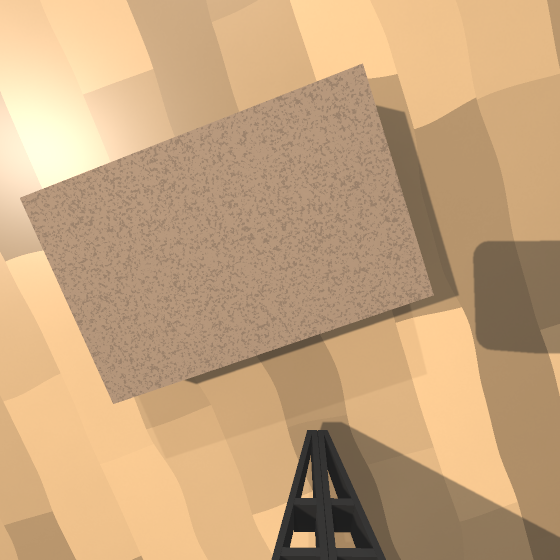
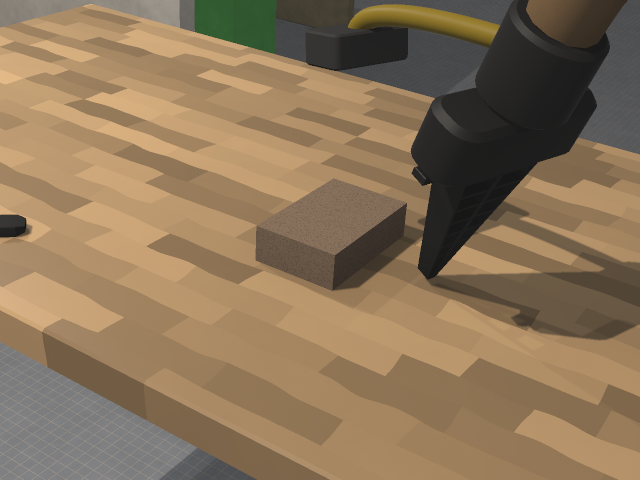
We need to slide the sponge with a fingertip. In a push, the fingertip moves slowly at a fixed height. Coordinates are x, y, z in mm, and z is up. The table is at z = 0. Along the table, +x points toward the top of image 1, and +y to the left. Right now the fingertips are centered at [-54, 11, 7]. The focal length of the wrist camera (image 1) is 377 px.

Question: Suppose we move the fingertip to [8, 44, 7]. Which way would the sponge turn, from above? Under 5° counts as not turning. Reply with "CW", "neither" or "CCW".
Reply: CW

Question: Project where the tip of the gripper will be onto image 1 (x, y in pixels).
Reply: [219, 266]

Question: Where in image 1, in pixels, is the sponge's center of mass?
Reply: [235, 243]
